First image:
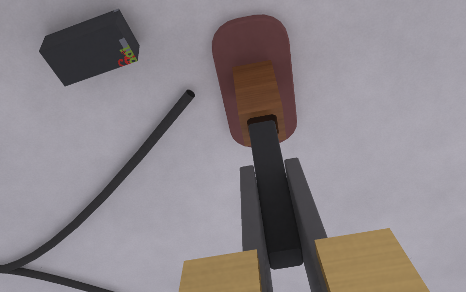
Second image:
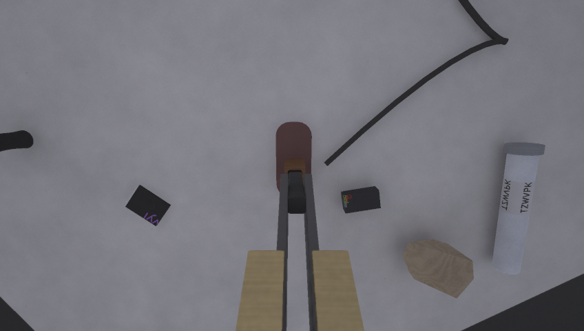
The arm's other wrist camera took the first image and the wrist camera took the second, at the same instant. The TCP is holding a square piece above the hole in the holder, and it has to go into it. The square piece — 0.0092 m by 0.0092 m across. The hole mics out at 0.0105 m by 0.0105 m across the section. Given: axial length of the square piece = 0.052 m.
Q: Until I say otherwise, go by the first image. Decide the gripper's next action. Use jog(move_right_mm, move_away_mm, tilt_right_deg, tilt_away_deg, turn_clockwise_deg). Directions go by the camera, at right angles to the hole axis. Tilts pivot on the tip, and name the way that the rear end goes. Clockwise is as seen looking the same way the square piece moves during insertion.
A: jog(0.4, 0.2, 0, 0, 0)
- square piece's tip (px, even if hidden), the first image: (262, 131)
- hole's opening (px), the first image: (263, 127)
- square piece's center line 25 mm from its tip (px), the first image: (272, 184)
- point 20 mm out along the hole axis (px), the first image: (270, 168)
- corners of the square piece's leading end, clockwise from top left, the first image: (249, 124), (273, 120), (275, 137), (252, 141)
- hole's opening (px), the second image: (294, 177)
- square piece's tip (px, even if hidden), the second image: (295, 178)
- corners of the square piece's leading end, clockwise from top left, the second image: (289, 172), (301, 172), (301, 183), (289, 183)
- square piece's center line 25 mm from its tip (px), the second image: (295, 189)
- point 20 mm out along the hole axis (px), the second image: (295, 185)
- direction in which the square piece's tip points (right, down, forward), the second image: [0.00, -0.22, 0.98]
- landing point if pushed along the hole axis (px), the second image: (295, 177)
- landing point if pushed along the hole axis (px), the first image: (261, 127)
